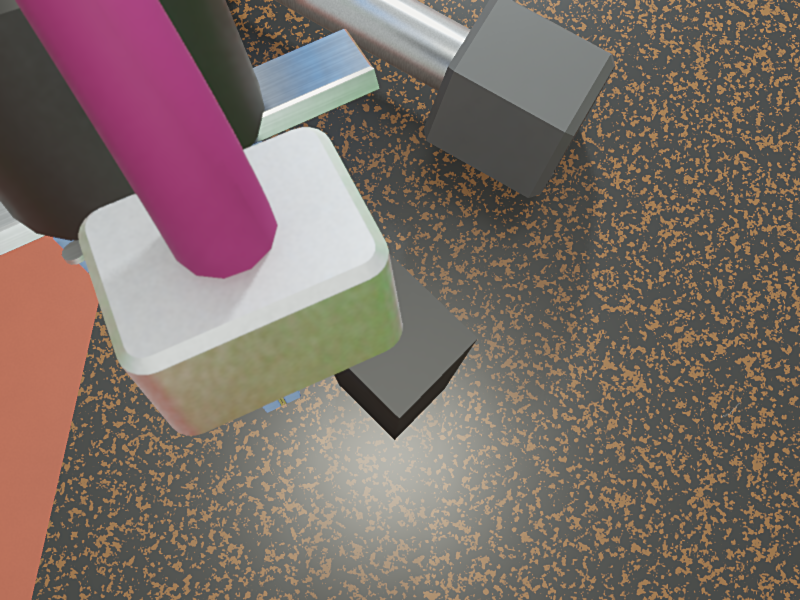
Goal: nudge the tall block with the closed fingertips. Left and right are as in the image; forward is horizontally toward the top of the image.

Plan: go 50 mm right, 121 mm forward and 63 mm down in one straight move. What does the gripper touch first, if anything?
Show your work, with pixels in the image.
Path of the gripper's tip: (275, 382) to (440, 72)
Height above the table: 79 mm to 16 mm
After 114 mm, a finger hits the dumbbell at (431, 127).
Answer: The dumbbell
